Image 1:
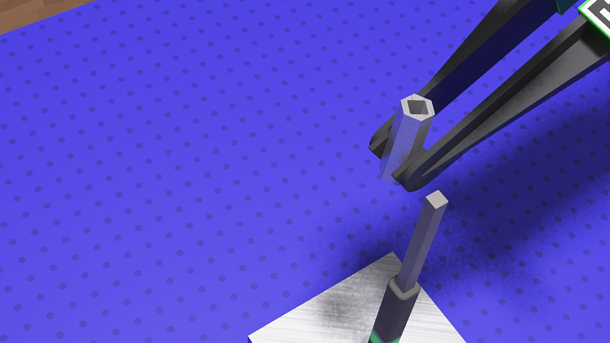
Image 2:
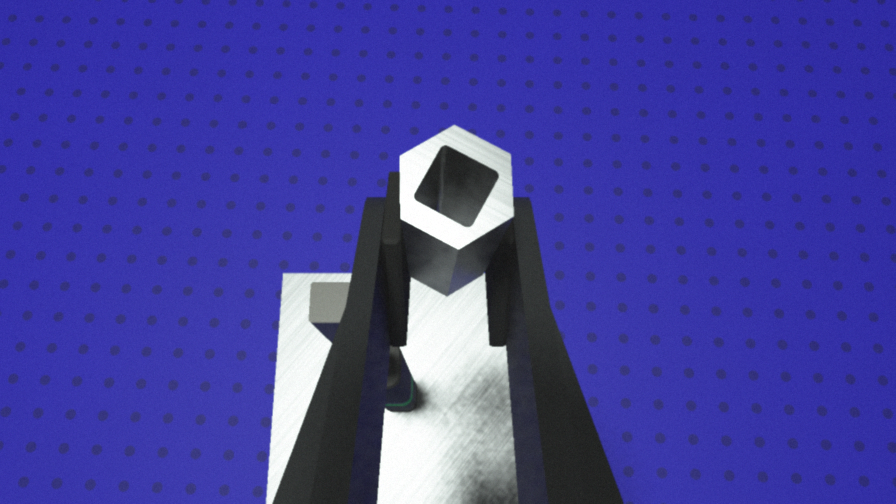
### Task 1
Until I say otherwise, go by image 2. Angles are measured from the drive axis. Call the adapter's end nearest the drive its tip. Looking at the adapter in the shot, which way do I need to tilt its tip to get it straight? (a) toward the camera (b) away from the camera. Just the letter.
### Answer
a
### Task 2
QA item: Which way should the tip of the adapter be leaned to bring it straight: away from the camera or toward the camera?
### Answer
The tip should be leaned 6.1° toward the camera.
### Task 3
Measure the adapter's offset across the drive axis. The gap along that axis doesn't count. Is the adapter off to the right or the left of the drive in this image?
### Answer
The right
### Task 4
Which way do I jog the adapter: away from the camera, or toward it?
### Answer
toward
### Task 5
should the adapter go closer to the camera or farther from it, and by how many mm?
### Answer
closer to the camera, 1.0 mm
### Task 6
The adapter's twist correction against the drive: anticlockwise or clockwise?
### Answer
The twist correction is anticlockwise.
